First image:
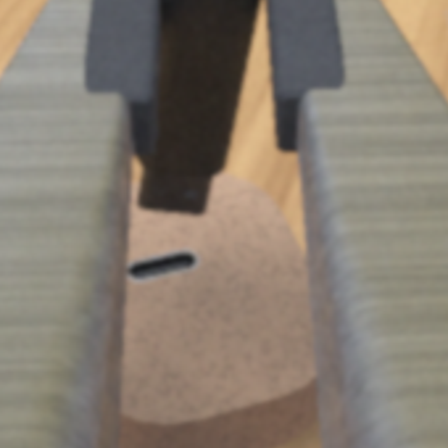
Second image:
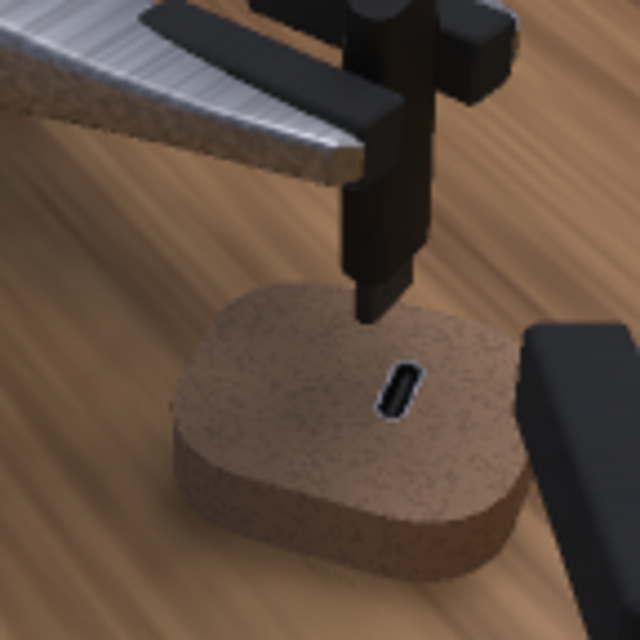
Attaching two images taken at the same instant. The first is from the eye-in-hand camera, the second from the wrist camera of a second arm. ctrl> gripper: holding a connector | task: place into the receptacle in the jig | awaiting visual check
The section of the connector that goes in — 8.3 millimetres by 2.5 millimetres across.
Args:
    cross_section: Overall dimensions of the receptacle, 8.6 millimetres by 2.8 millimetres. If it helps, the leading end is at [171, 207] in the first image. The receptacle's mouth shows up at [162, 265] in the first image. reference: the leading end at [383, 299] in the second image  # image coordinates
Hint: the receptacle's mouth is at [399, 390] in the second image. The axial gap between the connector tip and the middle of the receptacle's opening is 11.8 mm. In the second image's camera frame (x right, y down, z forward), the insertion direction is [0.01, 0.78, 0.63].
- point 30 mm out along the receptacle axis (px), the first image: [172, 70]
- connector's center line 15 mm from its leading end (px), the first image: [191, 104]
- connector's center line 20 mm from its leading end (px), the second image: [387, 159]
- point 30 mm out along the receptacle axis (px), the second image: [416, 164]
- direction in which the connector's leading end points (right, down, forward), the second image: [0.06, 0.70, 0.71]
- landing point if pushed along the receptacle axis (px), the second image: [378, 384]
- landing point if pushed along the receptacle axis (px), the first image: [167, 279]

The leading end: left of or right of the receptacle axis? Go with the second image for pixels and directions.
left

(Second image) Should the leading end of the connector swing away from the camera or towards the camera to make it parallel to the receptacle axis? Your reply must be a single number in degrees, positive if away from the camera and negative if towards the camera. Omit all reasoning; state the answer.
-7

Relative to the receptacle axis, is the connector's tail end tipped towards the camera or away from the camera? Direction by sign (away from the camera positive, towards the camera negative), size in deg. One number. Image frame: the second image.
-7

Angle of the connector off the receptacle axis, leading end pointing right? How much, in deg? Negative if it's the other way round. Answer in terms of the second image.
2

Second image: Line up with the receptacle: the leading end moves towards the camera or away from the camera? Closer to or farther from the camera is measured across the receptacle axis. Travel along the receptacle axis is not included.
towards

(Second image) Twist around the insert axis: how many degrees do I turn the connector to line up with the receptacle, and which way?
18°, counterclockwise

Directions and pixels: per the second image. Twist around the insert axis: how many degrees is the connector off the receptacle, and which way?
18°, clockwise

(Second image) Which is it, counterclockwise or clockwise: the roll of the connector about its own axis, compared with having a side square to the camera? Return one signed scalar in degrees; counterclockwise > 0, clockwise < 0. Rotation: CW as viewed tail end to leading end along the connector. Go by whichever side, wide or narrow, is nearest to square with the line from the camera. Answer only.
-35
